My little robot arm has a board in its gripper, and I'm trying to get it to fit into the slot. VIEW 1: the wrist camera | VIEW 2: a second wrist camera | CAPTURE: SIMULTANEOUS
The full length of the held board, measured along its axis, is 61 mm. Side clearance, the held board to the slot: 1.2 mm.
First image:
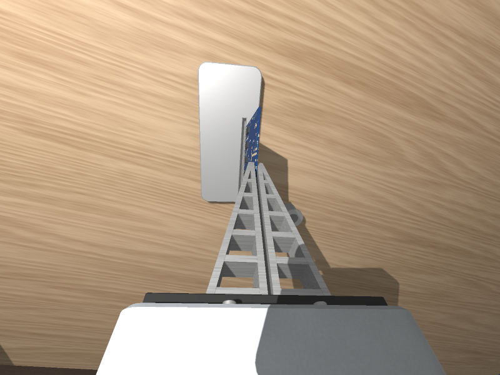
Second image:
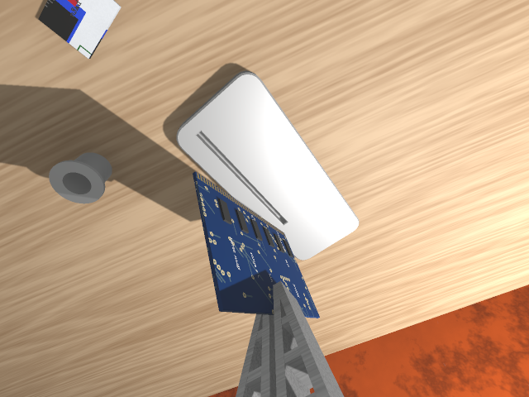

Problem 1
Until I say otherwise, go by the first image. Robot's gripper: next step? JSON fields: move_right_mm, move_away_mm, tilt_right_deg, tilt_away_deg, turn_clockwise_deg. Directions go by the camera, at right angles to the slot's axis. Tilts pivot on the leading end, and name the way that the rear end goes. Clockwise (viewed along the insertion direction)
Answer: {"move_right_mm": 0.2, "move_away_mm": -1.7, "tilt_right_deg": -9, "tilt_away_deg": 20, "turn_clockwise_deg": -2}
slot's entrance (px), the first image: (242, 160)
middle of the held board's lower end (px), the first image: (244, 171)
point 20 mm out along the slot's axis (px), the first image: (243, 165)
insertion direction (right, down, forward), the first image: [-0.10, -0.42, 0.90]
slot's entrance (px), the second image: (247, 184)
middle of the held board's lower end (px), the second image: (249, 210)
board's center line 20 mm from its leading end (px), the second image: (259, 238)
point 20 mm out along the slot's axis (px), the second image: (249, 199)
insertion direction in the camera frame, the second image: [-0.13, -0.53, 0.84]
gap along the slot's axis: 33.9 mm
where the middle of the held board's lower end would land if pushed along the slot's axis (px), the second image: (245, 183)
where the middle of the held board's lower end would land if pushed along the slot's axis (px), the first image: (242, 161)
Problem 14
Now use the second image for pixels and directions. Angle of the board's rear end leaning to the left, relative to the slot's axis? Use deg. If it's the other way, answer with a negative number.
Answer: -9
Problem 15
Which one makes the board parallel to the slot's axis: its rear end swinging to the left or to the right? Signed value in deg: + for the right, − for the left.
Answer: -9
